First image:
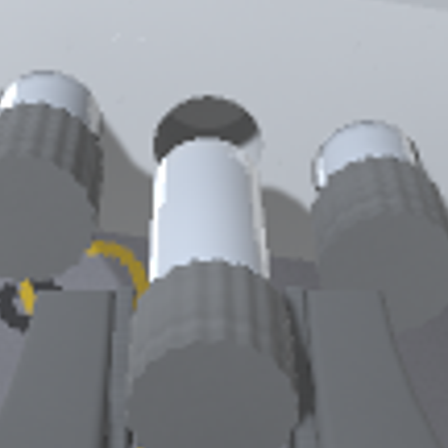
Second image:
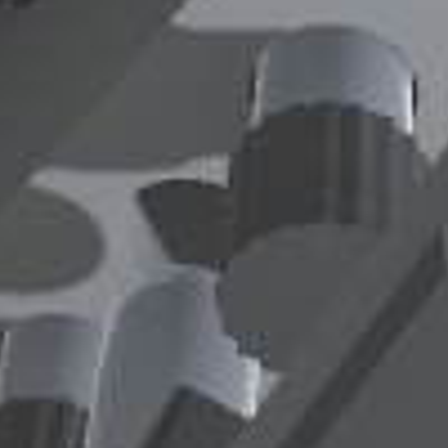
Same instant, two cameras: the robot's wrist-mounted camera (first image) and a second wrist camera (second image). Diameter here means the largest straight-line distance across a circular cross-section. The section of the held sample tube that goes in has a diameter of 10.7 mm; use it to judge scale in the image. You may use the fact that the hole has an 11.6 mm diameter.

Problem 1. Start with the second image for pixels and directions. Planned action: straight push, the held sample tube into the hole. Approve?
Yes. It's lined up and straight, so guide it straight in.
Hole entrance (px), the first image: (208, 146)
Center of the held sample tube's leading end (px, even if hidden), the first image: (207, 181)
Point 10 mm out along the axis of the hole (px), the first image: (208, 189)
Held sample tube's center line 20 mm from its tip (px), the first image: (209, 285)
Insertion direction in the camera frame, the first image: [0.01, -0.46, 0.89]
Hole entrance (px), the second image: (191, 240)
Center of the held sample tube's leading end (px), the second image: (183, 316)
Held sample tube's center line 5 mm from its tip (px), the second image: (178, 366)
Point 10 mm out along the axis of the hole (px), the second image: (181, 334)
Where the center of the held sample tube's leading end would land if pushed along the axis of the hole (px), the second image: (192, 239)
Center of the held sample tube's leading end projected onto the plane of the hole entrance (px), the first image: (206, 146)
